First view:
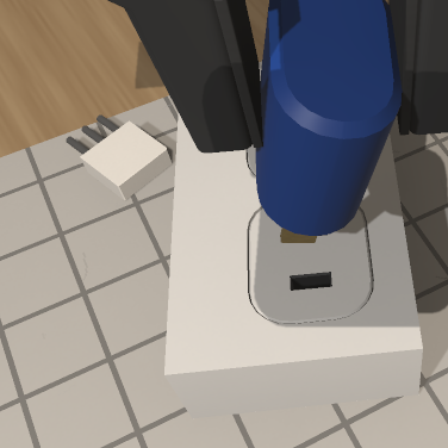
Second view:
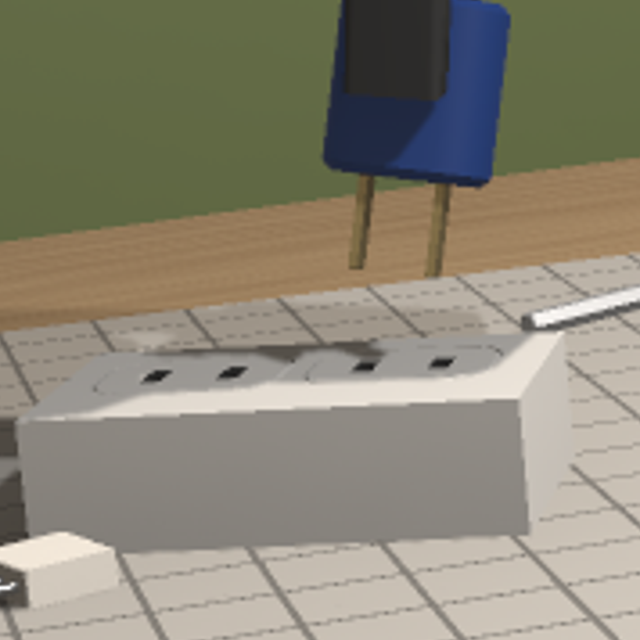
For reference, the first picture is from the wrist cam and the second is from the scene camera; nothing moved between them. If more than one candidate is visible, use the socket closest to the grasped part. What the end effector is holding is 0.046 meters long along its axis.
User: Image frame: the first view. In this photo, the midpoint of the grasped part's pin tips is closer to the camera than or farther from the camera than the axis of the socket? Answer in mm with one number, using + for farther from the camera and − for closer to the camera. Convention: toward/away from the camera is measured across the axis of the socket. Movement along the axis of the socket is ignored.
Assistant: 0.0
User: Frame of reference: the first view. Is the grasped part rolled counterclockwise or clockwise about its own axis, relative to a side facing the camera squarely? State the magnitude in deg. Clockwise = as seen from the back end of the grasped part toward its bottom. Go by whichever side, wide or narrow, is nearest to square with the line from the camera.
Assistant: 15° counterclockwise
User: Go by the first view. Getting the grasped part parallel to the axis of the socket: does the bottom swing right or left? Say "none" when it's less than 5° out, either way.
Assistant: right
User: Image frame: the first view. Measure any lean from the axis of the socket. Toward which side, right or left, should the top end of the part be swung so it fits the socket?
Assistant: left
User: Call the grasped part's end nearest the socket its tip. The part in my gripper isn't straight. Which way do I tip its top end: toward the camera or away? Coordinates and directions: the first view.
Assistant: Away from the camera.
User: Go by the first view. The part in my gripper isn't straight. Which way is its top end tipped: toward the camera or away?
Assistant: Toward the camera.
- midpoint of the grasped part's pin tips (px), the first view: (295, 209)
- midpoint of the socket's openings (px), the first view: (309, 255)
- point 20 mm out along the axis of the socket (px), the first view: (298, 193)
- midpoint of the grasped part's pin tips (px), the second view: (394, 273)
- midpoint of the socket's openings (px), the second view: (403, 364)
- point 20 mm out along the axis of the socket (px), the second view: (392, 246)
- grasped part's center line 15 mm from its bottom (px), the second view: (405, 183)
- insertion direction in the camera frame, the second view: [0.05, 0.98, 0.21]
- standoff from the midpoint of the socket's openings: 15.6 mm
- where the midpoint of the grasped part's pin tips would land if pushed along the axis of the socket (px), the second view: (402, 366)
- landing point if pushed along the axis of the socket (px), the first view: (304, 255)
